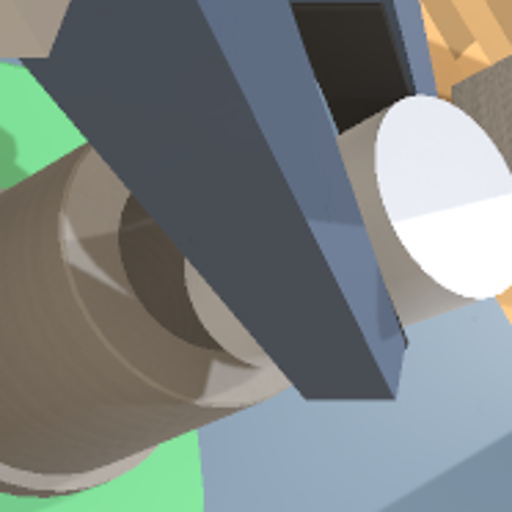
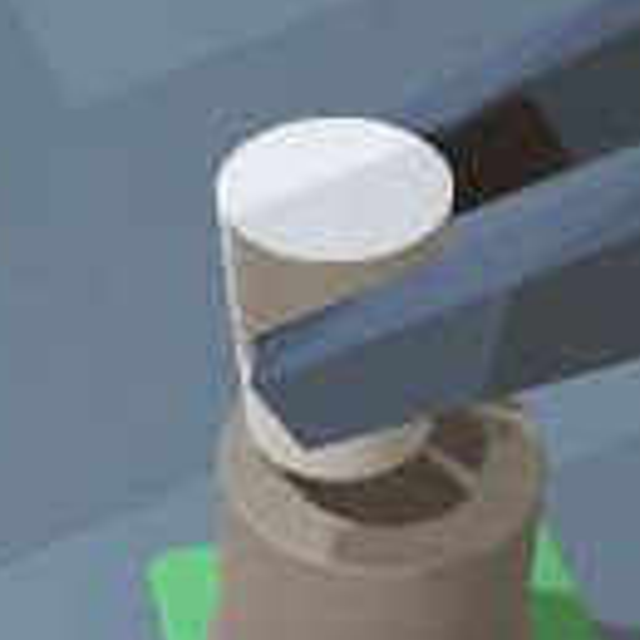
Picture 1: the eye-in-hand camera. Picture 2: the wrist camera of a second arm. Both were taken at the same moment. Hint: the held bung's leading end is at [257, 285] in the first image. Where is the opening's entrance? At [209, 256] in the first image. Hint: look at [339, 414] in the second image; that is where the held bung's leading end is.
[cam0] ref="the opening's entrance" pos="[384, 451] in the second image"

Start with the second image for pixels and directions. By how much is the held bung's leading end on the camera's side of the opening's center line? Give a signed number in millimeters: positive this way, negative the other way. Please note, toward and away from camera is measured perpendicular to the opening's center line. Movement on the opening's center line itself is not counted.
-3

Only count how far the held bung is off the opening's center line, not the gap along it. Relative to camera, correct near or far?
Near

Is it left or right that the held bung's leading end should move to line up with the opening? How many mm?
Right, 5 mm

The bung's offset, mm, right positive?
-5 mm

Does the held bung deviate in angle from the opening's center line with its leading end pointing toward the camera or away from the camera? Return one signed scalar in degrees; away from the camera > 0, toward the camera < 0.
2

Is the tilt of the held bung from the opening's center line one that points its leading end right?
Yes

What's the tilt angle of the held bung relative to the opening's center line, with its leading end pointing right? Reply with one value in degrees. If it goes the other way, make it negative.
3
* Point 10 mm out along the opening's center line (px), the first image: [263, 229]
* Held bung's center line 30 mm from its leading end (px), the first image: [444, 200]
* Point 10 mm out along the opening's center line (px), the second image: [388, 384]
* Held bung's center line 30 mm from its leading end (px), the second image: [335, 199]
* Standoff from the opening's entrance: 3 mm
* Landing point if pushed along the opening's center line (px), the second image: [339, 432]
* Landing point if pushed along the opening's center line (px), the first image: [242, 292]
